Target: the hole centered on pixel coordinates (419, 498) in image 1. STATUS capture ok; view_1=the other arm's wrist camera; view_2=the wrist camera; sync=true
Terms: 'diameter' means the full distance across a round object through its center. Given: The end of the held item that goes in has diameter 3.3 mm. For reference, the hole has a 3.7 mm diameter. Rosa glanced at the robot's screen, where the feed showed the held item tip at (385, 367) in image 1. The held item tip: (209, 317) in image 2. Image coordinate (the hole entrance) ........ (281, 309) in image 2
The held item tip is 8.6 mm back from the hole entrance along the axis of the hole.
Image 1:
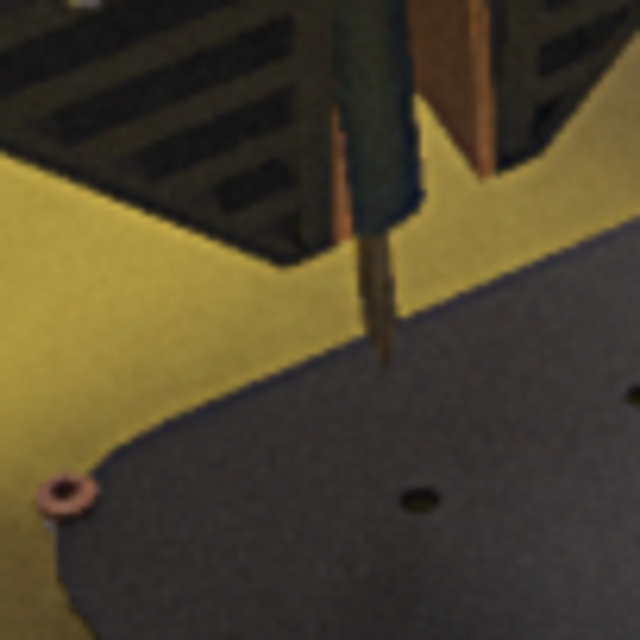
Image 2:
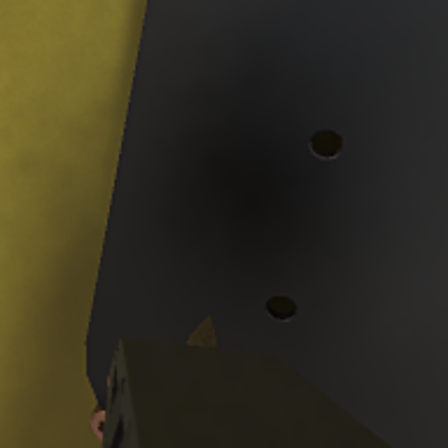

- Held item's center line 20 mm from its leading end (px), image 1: (365, 186)
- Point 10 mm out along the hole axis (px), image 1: (410, 415)
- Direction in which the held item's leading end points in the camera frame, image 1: [-0.02, 0.79, 0.61]
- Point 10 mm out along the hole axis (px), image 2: (275, 358)
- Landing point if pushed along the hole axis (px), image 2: (217, 277)
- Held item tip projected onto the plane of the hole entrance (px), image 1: (393, 438)
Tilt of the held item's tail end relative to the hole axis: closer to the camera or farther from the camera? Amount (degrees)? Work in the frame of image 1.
2° farther
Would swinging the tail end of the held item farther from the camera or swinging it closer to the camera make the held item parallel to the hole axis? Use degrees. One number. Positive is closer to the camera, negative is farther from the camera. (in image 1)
2
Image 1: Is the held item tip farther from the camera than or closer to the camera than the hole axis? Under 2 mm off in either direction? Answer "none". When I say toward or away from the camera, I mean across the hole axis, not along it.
Farther
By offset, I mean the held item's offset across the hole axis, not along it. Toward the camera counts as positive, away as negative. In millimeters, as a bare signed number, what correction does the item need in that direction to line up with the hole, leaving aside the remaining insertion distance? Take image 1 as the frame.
9.0
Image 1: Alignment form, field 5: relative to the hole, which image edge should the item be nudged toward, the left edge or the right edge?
Right edge
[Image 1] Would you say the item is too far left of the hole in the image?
Yes
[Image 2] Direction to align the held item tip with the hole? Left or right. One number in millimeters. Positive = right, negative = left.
8.7
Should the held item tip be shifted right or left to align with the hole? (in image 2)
Right
